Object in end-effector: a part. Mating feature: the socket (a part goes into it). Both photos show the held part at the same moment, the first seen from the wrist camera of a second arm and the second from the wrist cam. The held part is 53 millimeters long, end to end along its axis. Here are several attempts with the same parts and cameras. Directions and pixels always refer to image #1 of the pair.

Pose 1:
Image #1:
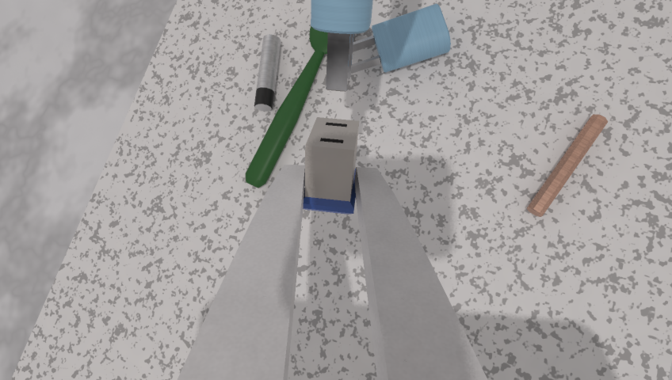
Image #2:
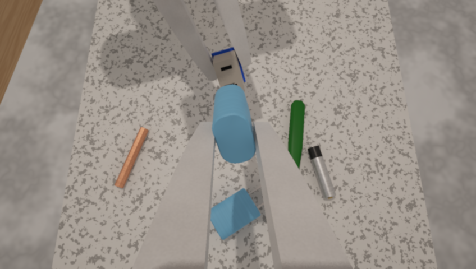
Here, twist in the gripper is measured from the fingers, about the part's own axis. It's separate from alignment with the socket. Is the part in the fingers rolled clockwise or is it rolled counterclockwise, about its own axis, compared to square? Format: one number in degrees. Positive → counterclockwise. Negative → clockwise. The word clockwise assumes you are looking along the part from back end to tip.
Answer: 16.3

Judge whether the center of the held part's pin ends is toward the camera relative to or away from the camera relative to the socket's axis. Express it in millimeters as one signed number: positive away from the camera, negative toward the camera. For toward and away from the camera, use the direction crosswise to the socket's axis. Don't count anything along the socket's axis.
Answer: 6.3

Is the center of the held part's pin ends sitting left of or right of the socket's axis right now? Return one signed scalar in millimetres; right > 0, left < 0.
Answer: 0.6

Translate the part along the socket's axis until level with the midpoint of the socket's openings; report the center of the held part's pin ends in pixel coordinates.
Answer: (336, 124)

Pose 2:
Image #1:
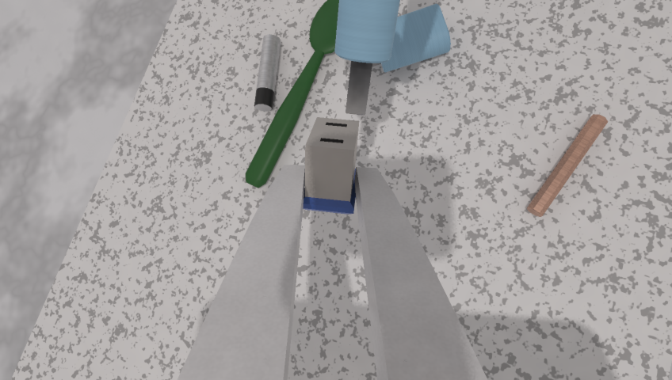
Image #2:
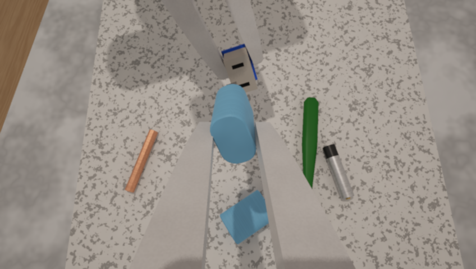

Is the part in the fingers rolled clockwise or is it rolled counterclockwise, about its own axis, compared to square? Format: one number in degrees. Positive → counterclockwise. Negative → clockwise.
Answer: 22.0

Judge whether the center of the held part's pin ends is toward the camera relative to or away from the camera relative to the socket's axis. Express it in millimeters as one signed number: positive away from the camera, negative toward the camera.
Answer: 6.9

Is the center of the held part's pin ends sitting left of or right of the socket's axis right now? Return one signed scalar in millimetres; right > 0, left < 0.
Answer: 6.4

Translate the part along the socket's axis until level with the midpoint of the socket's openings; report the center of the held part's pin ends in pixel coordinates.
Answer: (354, 125)

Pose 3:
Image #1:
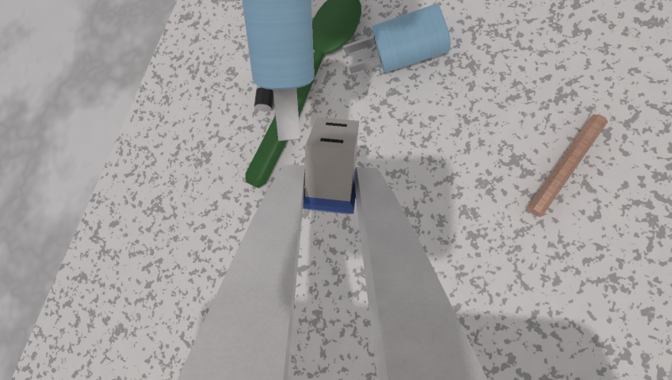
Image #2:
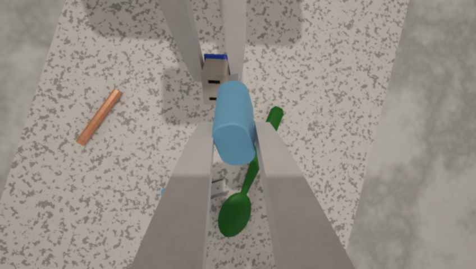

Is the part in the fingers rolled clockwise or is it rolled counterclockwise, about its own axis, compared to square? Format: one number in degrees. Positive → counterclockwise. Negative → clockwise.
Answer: 17.0

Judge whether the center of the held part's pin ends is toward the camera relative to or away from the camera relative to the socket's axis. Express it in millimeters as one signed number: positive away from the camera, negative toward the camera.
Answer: -4.8

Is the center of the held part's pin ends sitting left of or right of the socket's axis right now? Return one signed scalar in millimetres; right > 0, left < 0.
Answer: -14.7

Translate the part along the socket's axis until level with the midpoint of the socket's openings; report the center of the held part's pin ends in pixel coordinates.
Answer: (287, 137)

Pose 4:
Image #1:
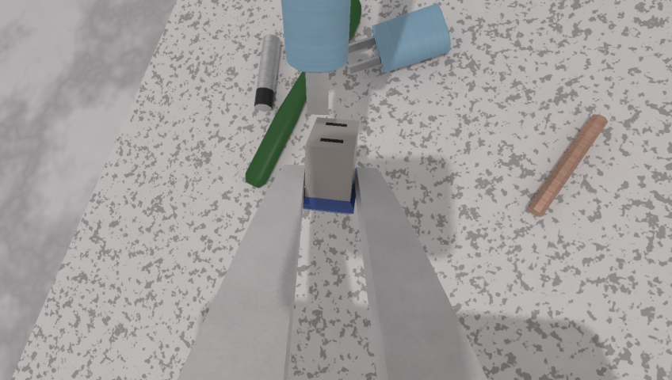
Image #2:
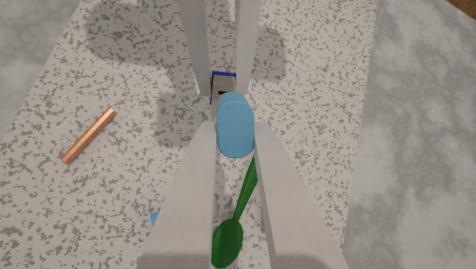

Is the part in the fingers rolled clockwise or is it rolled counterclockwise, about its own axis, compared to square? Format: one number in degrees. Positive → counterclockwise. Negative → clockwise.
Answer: 1.8

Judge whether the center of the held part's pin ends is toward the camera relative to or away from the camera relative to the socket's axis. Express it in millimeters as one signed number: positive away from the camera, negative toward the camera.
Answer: 0.3

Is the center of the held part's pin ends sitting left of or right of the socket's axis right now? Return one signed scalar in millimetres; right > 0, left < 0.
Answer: -5.3

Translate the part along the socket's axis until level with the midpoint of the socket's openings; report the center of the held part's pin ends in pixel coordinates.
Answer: (317, 131)
